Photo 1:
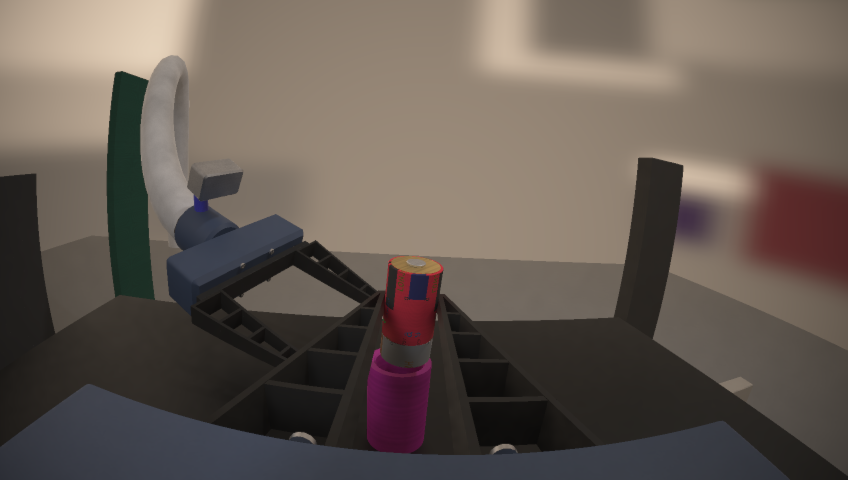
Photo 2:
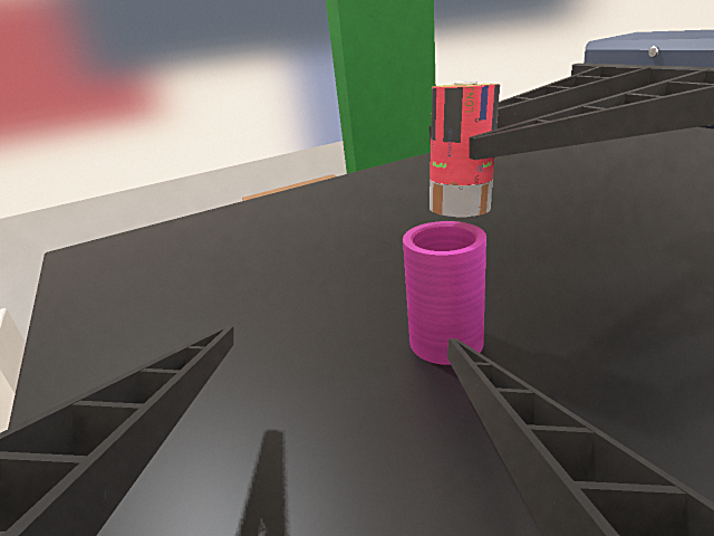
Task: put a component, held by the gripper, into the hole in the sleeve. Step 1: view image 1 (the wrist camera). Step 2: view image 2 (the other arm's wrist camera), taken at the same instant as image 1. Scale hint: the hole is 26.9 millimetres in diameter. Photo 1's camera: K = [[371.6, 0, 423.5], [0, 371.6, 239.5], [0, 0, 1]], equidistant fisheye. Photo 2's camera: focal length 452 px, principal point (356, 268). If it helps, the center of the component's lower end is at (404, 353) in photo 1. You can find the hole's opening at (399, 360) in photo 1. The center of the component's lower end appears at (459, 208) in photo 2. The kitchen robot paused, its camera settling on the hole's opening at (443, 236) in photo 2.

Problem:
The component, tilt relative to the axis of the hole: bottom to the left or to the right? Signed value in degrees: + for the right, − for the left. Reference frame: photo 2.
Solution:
-3
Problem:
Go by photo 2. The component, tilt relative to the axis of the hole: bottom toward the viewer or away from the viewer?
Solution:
toward
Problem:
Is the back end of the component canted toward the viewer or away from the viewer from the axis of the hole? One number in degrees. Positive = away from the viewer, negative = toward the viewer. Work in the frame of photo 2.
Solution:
5
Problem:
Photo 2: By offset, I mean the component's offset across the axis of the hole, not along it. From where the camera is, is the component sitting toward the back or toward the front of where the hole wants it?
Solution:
back
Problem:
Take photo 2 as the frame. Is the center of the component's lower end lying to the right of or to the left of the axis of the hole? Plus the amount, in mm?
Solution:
right, 6.8 mm
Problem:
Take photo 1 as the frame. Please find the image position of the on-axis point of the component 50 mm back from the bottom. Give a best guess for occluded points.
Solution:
(416, 264)
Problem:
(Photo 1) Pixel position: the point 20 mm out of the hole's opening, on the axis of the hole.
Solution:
(401, 328)
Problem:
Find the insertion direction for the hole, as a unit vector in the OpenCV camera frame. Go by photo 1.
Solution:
[-0.08, 0.98, 0.18]
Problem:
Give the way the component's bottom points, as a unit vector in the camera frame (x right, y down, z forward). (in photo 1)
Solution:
[-0.12, 0.96, 0.27]
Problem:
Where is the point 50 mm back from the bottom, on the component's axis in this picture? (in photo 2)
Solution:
(465, 84)
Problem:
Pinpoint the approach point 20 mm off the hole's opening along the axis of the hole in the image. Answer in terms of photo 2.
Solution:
(442, 192)
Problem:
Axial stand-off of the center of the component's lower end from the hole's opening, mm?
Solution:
9.7 mm
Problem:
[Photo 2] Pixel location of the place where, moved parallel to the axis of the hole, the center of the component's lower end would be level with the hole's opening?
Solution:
(459, 229)
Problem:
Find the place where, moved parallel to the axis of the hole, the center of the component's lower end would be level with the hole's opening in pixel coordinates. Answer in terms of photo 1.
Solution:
(403, 369)
